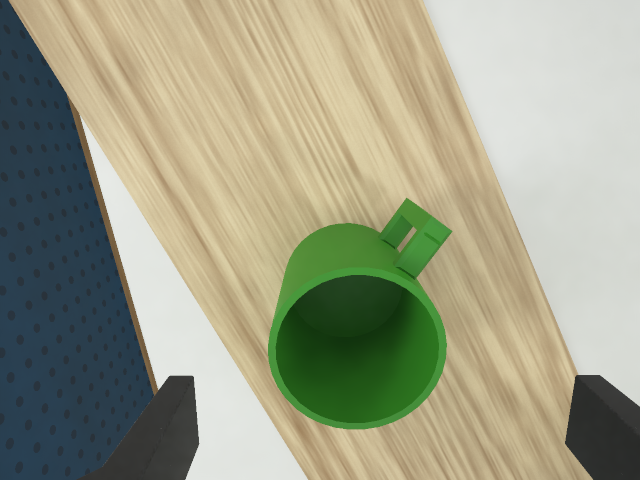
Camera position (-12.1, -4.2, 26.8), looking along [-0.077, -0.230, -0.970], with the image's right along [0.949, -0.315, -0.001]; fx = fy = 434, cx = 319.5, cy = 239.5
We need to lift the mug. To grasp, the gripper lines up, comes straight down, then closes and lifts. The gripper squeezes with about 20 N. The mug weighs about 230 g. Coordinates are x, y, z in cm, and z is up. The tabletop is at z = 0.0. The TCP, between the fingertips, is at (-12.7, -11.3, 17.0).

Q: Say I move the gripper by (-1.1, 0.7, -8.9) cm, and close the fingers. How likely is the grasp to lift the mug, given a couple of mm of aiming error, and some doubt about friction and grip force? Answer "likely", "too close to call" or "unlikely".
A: too close to call
